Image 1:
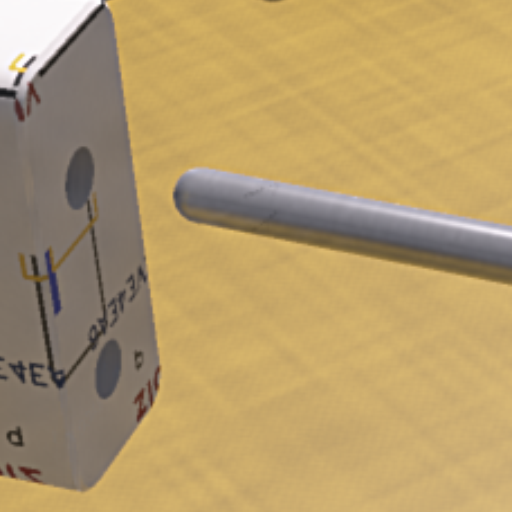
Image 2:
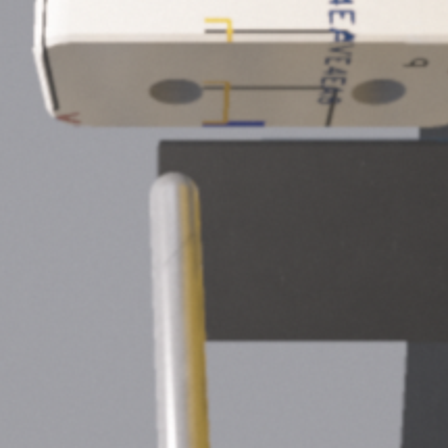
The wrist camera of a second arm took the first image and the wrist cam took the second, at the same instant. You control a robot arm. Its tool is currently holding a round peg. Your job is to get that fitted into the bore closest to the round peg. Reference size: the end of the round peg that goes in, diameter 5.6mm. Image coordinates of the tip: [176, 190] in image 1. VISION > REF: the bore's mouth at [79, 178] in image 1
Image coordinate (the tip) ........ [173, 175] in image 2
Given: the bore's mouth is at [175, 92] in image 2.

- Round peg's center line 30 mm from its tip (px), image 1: [456, 245]
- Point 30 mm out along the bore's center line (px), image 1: [351, 219]
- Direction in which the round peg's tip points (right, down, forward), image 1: [-0.92, -0.21, 0.33]
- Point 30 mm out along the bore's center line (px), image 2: [174, 332]
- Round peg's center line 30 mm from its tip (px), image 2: [183, 427]
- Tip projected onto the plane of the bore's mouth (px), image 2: [173, 91]
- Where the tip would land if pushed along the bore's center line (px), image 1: [79, 176]
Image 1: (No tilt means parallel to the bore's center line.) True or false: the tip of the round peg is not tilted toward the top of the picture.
False
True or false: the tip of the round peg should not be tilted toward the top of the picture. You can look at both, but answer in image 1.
True
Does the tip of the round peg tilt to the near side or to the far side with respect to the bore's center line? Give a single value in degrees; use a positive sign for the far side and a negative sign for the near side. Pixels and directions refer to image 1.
-1
